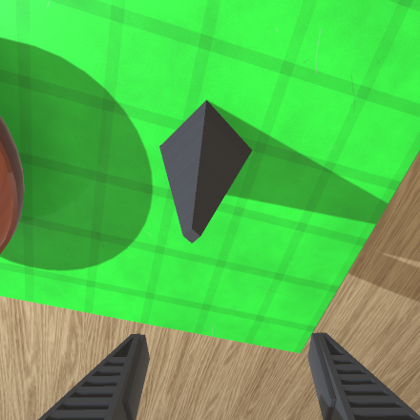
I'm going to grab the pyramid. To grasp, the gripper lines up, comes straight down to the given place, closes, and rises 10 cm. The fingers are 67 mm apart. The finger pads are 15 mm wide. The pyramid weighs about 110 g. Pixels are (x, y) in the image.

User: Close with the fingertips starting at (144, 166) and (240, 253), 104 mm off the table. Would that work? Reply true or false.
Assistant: true
